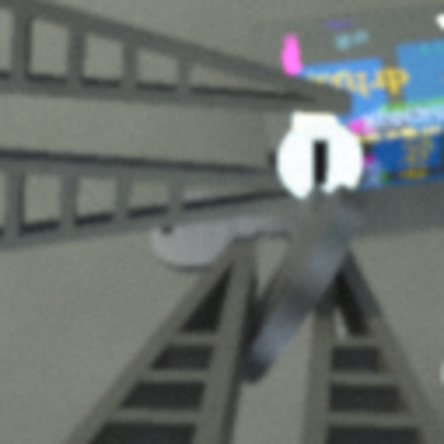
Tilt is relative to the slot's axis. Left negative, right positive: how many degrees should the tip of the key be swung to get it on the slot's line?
-5°
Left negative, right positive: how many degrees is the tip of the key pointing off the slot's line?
5°
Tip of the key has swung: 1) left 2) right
2
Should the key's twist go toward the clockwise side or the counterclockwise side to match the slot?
counterclockwise
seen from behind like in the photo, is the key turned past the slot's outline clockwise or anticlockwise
clockwise
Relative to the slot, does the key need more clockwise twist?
No.
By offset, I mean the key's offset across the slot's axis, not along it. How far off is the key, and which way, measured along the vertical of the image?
2.4 mm toward the bottom
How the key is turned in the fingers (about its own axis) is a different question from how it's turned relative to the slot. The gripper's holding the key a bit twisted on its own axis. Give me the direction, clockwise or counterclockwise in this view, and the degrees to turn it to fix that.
Counterclockwise, 32°
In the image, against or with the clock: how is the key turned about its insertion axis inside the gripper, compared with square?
with the clock
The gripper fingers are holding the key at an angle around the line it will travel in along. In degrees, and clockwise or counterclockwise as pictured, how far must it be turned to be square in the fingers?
32 degrees, counterclockwise
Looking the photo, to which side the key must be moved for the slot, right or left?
Right
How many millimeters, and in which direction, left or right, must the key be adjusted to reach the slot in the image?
2.4 mm, right
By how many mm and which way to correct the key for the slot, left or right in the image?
2.4 mm right
